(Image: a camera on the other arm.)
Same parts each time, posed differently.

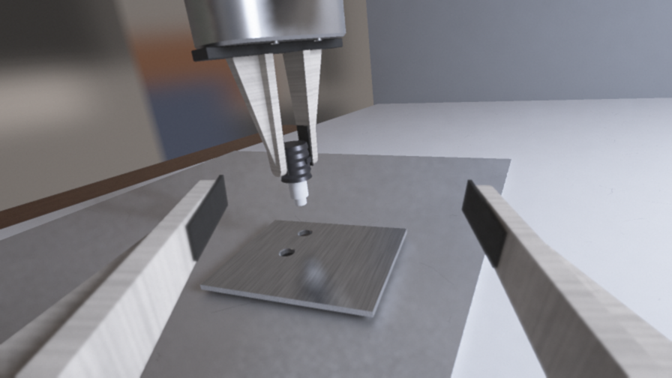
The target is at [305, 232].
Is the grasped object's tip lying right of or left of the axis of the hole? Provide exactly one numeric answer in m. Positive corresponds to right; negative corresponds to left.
0.0000
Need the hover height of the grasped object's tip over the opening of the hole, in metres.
0.0237 m

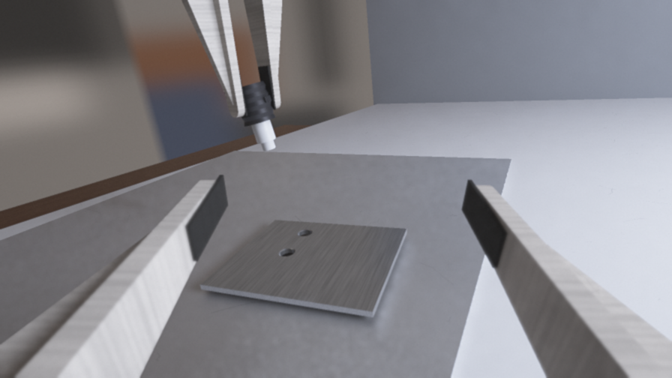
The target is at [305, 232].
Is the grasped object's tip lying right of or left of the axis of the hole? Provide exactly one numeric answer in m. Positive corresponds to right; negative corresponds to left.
-0.0154
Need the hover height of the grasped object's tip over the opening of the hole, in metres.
0.0656 m

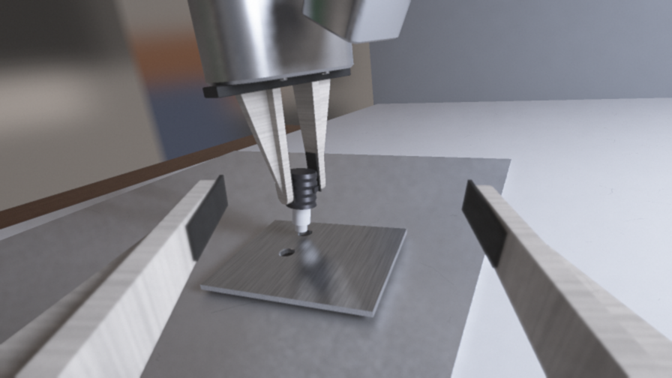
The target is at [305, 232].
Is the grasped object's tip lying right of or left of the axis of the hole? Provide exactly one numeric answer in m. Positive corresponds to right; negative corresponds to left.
-0.0026
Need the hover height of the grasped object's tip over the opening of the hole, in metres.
0.0044 m

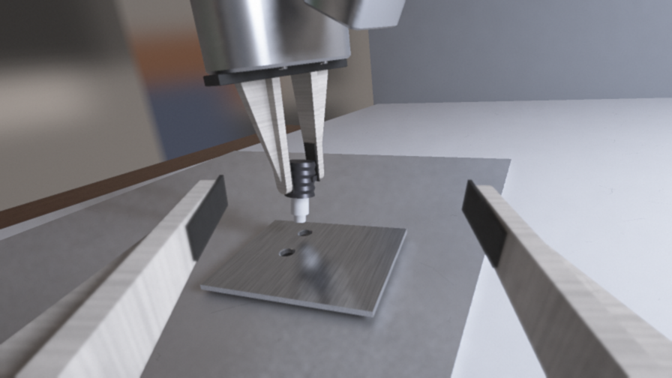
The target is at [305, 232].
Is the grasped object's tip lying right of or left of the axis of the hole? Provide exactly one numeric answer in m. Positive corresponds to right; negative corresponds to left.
-0.0027
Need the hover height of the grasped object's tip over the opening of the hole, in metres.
0.0105 m

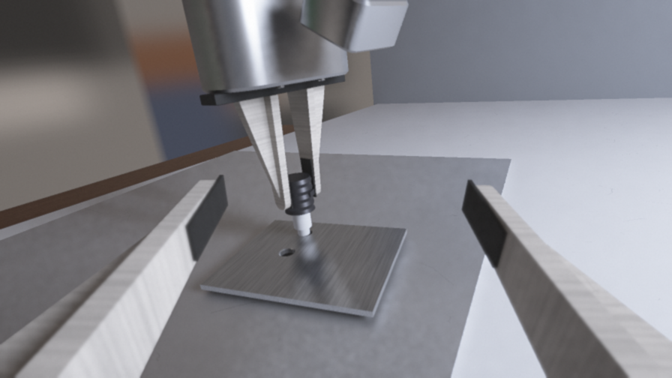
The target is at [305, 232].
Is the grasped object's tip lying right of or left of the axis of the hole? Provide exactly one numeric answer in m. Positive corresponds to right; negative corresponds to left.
-0.0009
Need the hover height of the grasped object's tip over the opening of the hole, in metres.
0.0002 m

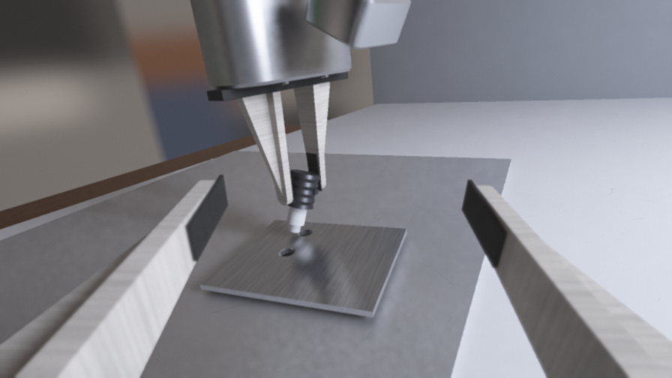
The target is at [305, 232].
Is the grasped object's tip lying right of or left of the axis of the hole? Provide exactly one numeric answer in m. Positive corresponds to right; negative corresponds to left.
-0.0081
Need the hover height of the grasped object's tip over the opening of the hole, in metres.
0.0035 m
